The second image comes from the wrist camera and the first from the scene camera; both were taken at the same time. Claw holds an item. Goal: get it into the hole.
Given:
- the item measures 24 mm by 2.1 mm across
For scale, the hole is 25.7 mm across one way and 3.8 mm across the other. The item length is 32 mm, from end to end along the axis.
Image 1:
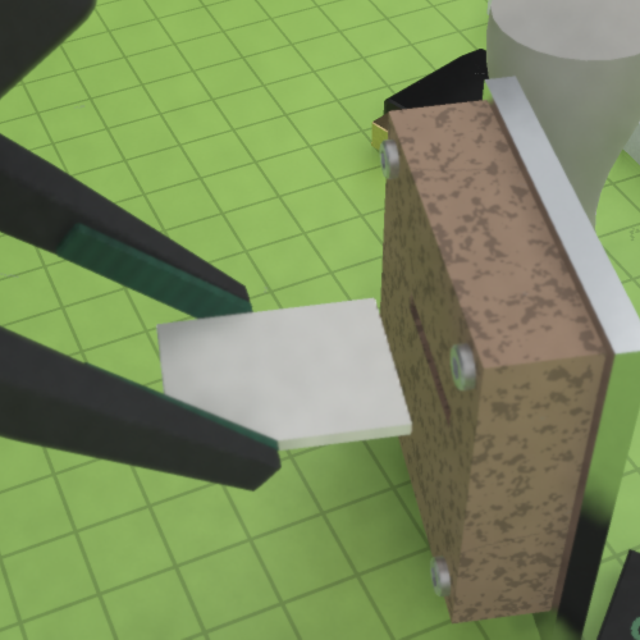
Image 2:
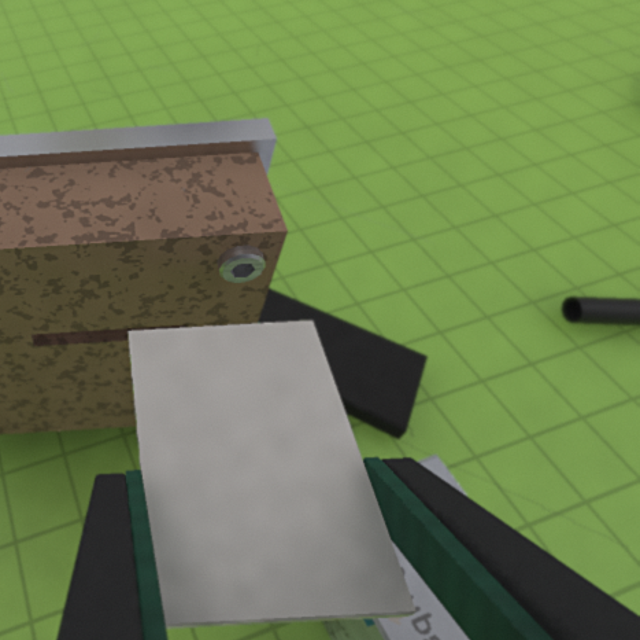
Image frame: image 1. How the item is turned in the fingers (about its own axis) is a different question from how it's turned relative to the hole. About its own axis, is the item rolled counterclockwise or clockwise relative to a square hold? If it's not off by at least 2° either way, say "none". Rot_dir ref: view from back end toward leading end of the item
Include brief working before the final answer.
Across its leading end, its midline runs from [374, 302] to [411, 428]
Square in the fingers, that would run from [374, 302] to [411, 428]
So it's rolled about 0°
Answer: none
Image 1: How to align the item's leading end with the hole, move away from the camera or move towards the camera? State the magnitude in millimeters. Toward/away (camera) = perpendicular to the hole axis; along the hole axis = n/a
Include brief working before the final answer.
Image 1: leading end at [392, 362], hole at [429, 356]
Image 2: leading end at [219, 329], hole at [110, 335]
Let g be the gap along the axis, d the offset away from image 1's camera, and s the offset downward in image 1
s ≈ 0.2 mm
In image 1 it looks 5.1 mm out along the axis: 0.98 g + 0.2 d = 5.1
In image 2 it looks 14.4 mm across the axis (right is positive): -0.68 d + 0.73 s = 14.4
Solving: g = 9.5 mm, d = -21.0 mm
Answer: away, 21.0 mm
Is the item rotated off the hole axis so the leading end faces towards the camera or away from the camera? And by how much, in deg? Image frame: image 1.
0°
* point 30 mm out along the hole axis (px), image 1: [237, 380]
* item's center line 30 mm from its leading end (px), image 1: [177, 389]
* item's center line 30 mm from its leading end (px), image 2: [278, 596]
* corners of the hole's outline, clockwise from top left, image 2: [31, 334], [188, 324], [186, 336], [33, 346]
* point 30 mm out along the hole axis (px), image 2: [125, 536]
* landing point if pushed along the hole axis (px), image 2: [206, 272]
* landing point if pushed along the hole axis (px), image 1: [459, 354]
